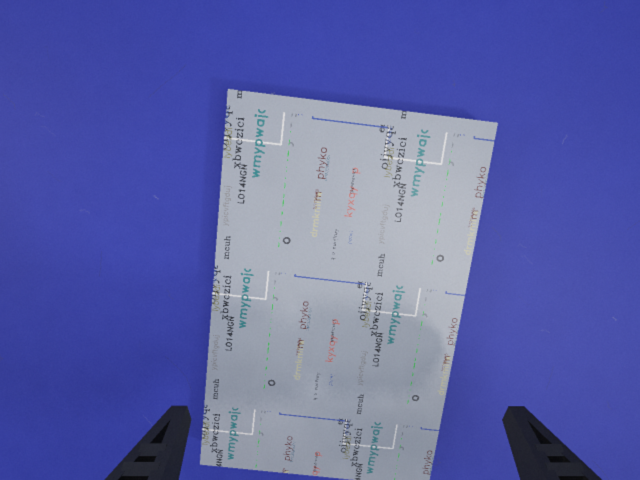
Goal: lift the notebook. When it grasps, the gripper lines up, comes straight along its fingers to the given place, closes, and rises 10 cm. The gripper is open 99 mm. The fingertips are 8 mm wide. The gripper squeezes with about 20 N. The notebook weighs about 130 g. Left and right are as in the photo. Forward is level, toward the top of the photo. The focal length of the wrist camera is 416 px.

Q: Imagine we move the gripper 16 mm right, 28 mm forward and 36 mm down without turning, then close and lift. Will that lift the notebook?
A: No
